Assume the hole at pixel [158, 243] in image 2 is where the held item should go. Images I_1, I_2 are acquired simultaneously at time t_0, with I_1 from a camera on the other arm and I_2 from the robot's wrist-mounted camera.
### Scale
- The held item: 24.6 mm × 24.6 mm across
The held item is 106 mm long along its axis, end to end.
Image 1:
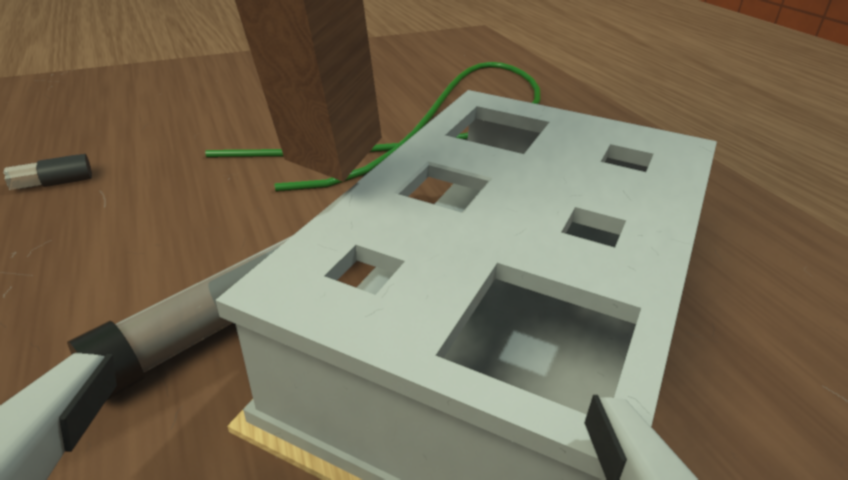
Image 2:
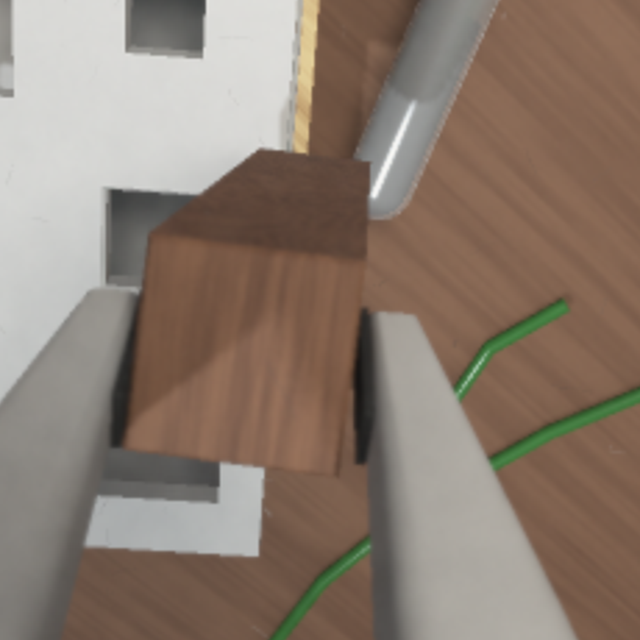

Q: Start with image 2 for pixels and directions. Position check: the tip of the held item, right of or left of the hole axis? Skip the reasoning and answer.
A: right

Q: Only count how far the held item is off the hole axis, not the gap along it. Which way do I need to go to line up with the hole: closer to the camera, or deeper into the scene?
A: Deeper into the scene.

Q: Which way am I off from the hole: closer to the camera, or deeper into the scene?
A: Closer to the camera.

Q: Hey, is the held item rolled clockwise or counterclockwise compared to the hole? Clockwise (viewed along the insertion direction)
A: clockwise

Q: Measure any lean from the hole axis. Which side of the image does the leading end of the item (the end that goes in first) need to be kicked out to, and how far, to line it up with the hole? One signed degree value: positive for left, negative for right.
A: 5.7°

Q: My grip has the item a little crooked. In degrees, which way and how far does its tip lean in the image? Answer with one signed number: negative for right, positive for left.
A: -5.7°

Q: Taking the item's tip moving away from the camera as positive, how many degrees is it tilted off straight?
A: 14.0°

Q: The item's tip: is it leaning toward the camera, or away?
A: away
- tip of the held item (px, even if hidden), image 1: [334, 149]
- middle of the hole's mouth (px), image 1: [444, 185]
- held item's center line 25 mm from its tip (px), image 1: [321, 90]
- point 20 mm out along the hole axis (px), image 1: [446, 135]
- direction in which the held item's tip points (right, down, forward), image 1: [0.05, 0.64, 0.77]
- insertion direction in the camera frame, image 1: [-0.02, 0.81, 0.59]
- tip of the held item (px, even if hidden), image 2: [308, 209]
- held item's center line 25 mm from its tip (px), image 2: [299, 229]
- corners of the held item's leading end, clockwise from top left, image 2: [262, 150], [368, 163], [354, 269], [249, 255]
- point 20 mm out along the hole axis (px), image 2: [140, 283]
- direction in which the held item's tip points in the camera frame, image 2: [0.02, -0.02, 1.00]
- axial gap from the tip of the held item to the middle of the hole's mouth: 14 mm
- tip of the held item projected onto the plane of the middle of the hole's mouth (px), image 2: [310, 186]
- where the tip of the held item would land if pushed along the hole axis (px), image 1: [336, 183]

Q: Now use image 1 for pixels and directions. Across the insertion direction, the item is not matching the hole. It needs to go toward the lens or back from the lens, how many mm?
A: Toward the lens, 2 mm.

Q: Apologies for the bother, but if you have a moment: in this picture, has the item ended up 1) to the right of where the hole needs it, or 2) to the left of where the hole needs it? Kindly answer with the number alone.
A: 2

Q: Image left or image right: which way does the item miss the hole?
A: Image left
